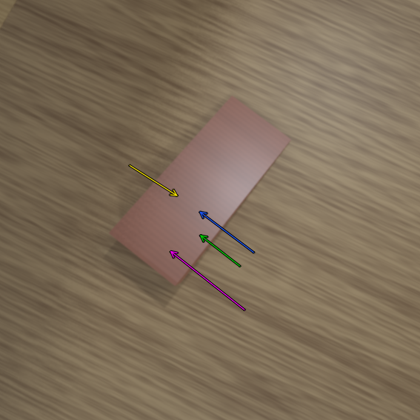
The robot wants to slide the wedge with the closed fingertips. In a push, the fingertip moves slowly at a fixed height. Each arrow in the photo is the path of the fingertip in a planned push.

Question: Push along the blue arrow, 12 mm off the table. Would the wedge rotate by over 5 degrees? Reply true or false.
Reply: false
